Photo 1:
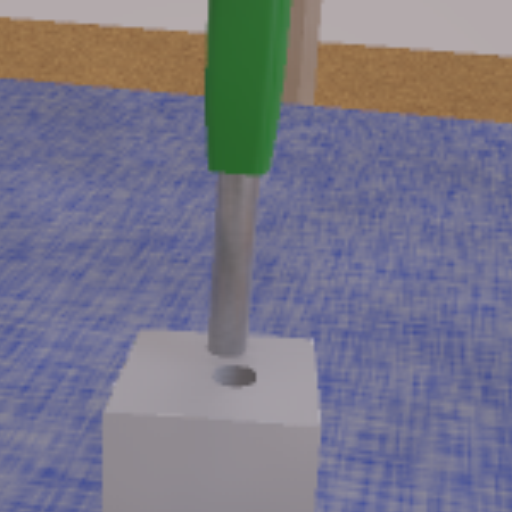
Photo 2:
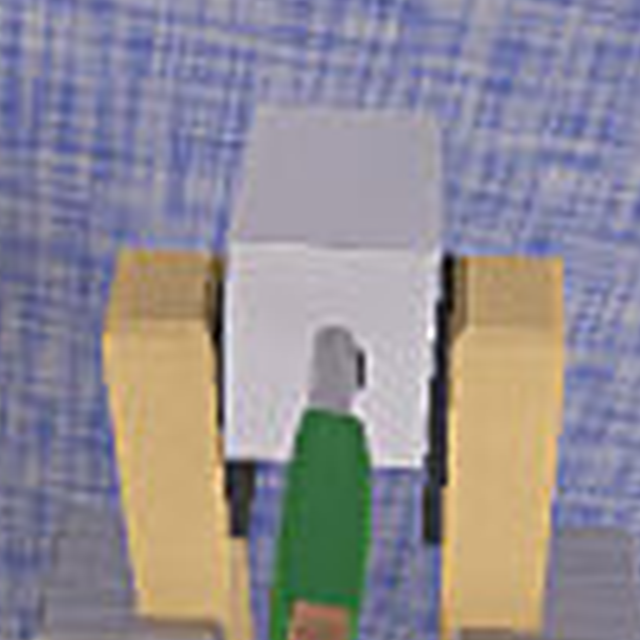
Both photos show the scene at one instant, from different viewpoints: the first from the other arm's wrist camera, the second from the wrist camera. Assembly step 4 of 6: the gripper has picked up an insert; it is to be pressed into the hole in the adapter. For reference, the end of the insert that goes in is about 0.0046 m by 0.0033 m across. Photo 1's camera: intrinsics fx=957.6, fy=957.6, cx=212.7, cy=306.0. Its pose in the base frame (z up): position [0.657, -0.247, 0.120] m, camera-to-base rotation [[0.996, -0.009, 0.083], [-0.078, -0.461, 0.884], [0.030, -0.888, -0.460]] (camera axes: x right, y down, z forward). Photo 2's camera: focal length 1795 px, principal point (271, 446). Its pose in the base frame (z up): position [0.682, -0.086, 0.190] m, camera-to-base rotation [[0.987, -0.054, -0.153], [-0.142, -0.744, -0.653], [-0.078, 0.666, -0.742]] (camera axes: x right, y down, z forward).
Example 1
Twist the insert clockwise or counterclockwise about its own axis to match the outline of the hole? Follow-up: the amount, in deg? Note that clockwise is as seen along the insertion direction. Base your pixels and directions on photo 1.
Unclear from this view: somewhere between 12 deg clockwise and 18 deg counterclockwise. I'd look again from closer, or from another side.
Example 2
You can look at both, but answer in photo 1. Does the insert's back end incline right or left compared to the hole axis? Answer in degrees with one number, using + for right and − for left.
1
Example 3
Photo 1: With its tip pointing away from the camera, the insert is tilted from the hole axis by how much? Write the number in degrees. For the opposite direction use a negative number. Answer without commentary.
-3
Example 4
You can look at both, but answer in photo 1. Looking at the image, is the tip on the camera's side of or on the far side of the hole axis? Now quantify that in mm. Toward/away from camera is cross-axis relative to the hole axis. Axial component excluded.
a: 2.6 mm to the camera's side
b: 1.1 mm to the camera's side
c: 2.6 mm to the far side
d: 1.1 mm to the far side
c
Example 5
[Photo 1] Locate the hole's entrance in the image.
(234, 375)
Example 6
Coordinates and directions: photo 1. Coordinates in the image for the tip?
(227, 349)
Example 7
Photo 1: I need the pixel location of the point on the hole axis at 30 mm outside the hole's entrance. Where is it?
(253, 8)
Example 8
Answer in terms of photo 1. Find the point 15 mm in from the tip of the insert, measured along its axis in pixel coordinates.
(239, 178)
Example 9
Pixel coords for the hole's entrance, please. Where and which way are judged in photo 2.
(343, 370)
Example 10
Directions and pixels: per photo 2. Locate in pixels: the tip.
(333, 350)
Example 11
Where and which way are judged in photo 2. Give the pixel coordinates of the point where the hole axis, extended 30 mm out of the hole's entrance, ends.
(324, 589)
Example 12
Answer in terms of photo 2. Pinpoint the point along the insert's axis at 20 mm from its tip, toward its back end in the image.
(325, 476)
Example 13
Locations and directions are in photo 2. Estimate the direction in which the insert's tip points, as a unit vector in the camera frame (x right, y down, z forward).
[0.06, -0.49, 0.87]
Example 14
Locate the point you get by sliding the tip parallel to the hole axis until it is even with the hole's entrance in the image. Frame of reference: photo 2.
(334, 341)
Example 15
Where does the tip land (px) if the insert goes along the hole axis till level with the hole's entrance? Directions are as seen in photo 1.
(226, 364)
